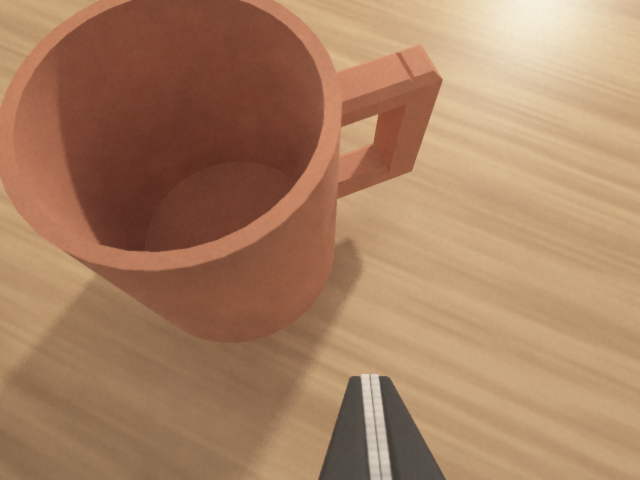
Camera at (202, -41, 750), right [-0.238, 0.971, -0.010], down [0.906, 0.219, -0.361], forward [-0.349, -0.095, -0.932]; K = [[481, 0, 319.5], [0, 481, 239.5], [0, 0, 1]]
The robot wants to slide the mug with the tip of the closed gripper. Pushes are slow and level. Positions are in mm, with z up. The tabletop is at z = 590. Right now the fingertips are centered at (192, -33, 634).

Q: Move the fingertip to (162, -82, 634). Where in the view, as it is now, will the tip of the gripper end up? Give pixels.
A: (206, 226)

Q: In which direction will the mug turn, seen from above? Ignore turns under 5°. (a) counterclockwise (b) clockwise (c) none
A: b

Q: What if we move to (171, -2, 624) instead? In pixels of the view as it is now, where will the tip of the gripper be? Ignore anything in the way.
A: (499, 339)

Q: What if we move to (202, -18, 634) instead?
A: (424, 453)

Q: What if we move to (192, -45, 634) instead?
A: (317, 376)
